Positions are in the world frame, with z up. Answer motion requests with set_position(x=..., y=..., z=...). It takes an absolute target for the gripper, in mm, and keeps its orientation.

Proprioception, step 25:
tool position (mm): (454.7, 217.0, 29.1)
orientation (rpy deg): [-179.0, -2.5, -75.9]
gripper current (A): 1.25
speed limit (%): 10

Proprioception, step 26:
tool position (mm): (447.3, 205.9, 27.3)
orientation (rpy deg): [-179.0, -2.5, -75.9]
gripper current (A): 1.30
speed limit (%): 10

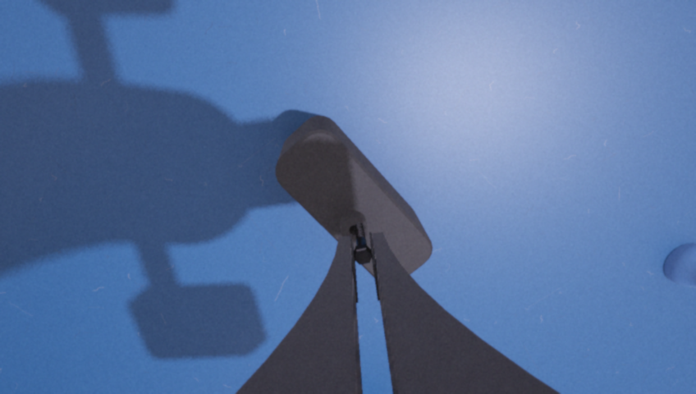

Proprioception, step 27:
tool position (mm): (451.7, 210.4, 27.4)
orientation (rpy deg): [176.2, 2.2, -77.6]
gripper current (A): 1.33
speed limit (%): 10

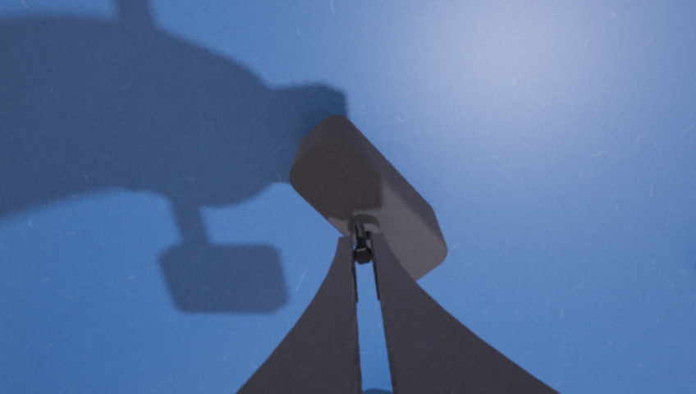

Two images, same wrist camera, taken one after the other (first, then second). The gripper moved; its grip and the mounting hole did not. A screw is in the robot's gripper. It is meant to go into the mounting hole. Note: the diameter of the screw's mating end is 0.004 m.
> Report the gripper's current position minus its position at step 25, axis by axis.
(-3.0, -6.6, -1.7)

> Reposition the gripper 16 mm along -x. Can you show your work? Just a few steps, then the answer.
Now at (451.7, 210.4, 27.4)
Move by (-16.0, 0.0, 0.0)
x: 451.7 - 16.0 = 435.7
y: 210.4 + 0.0 = 210.4
z: 27.4 + 0.0 = 27.4
Final answer: set_position(x=435.7, y=210.4, z=27.4)
